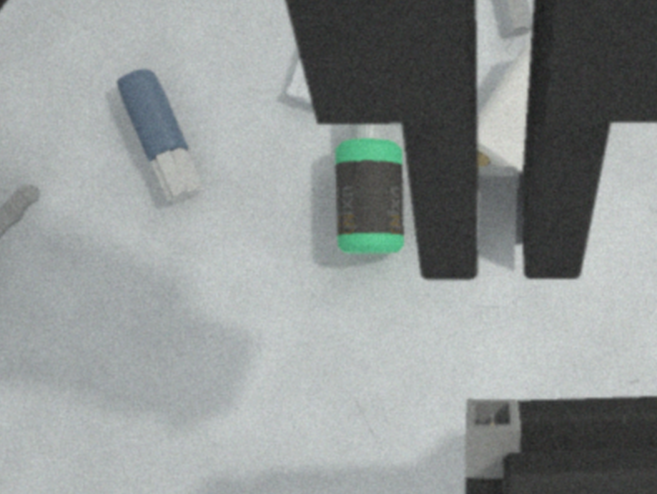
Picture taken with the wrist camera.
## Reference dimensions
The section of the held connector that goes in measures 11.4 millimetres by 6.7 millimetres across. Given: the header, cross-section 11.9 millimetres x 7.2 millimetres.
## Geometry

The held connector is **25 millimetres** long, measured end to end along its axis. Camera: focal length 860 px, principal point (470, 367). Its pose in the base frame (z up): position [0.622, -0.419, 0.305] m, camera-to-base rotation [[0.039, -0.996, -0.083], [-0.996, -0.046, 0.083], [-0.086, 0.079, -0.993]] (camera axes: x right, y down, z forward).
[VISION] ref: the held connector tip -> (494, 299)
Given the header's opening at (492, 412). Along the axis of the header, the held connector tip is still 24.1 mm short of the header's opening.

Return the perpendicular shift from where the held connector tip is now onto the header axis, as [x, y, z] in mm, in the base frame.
[0.0, -0.1, 0.0]

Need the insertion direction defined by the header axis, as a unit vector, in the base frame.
[-0.96, 0.00, -0.27]

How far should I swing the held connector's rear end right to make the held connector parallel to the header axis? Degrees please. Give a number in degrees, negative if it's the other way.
0

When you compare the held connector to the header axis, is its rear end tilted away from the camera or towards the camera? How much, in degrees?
0 degrees

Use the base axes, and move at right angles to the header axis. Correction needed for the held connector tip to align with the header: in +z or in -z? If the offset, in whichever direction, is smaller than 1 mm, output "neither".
neither
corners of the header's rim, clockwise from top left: (475, 401), (509, 401), (511, 425), (474, 424)
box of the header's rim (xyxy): [474, 401, 511, 425]
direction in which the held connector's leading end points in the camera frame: [-0.01, 0.94, 0.35]
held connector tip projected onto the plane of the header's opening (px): (492, 413)
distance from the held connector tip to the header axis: 0.1 mm
